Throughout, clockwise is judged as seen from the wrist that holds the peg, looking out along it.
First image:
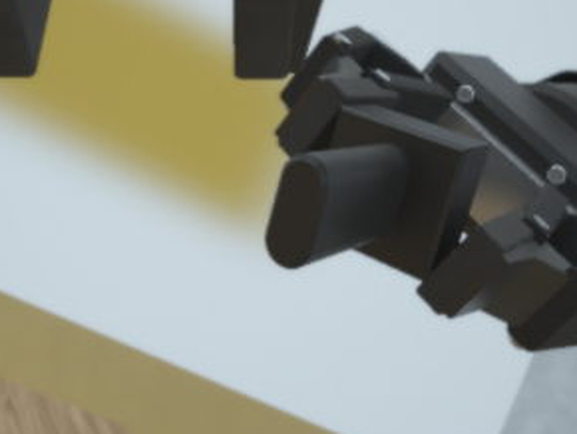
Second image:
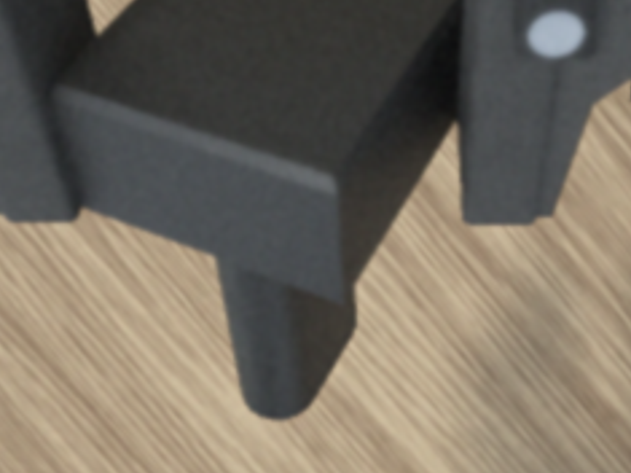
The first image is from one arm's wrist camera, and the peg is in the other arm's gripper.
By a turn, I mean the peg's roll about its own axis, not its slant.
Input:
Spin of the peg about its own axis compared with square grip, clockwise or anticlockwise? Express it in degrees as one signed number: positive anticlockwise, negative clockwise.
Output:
-24

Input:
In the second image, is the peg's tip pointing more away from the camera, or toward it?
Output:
away

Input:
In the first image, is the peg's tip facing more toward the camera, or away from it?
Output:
toward

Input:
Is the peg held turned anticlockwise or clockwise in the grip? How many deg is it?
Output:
clockwise, 24 degrees
